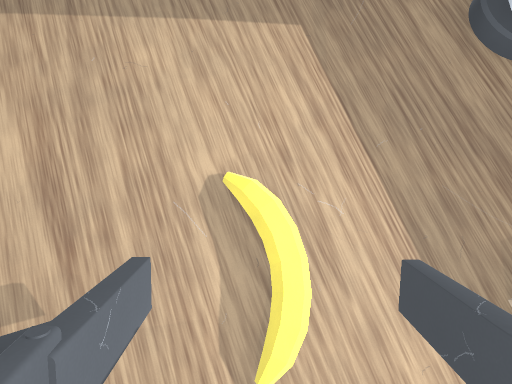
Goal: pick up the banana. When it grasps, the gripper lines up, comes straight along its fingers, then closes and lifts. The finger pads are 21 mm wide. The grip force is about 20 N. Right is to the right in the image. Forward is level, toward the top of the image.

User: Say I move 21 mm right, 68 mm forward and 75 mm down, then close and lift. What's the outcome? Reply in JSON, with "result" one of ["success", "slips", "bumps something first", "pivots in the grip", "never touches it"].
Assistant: {"result": "never touches it"}
